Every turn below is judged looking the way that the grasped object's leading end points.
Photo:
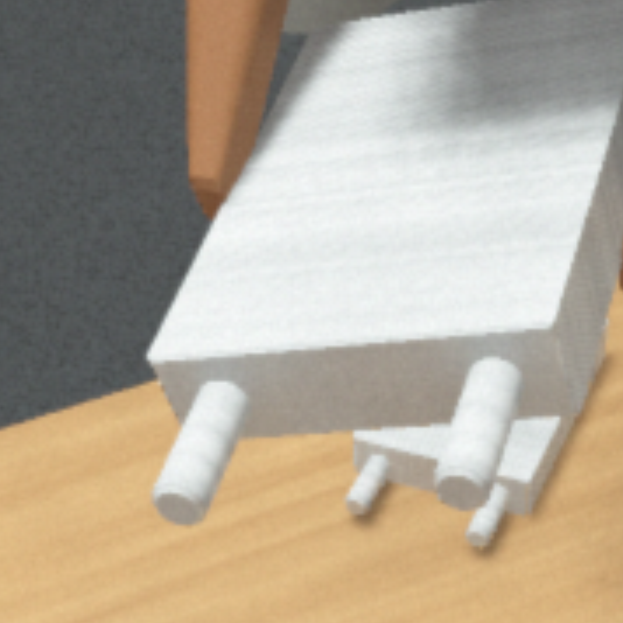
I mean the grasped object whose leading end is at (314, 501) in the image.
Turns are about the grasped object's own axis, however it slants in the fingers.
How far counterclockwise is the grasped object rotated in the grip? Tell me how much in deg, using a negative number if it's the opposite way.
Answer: -17
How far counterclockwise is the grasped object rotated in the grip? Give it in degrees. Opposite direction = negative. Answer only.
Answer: -17
